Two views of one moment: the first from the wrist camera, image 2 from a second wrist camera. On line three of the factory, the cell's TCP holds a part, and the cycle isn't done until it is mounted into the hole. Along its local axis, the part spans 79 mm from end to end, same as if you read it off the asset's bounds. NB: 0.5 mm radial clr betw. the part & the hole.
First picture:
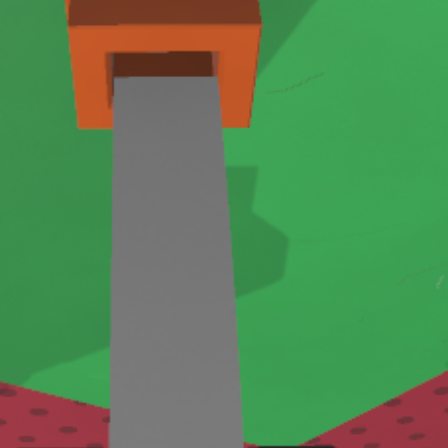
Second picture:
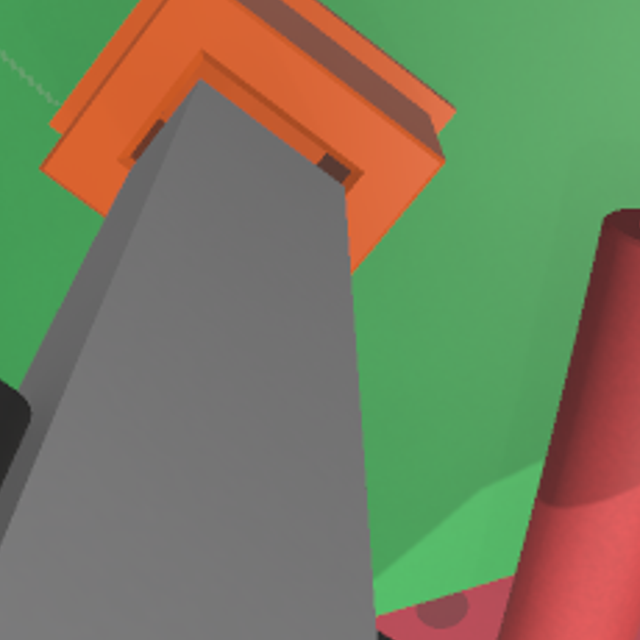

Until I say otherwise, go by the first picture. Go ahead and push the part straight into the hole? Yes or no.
Yes. It's lined up and straight, so guide it straight in.
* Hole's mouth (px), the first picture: (164,80)
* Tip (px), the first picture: (165,98)
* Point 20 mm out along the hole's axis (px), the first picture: (168,181)
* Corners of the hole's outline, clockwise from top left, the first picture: (110,56), (219,55), (215,104), (112,105)
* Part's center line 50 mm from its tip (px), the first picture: (174,400)
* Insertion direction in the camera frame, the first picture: [0.01, -0.89, 0.46]
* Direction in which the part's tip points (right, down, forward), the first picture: [0.01, -0.89, 0.46]
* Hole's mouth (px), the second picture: (239,166)
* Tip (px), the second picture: (237,177)
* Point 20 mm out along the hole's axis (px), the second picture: (223,239)
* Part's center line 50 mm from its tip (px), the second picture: (177,456)
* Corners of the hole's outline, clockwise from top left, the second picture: (202,61), (351,173), (275,267), (128,158)
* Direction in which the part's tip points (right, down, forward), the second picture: [0.00, -0.26, 0.96]
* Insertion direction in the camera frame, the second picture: [0.00, -0.27, 0.96]
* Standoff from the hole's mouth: 0.0037 m
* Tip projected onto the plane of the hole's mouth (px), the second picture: (239,165)
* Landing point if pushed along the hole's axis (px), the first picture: (164,81)
